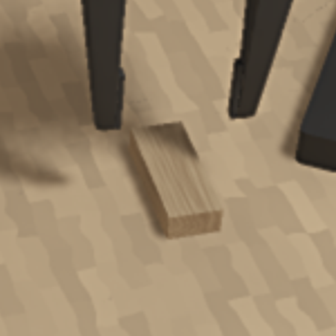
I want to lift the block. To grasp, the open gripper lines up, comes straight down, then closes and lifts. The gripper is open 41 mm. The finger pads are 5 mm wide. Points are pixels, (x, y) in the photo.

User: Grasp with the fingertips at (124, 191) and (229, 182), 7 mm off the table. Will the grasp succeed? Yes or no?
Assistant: Yes
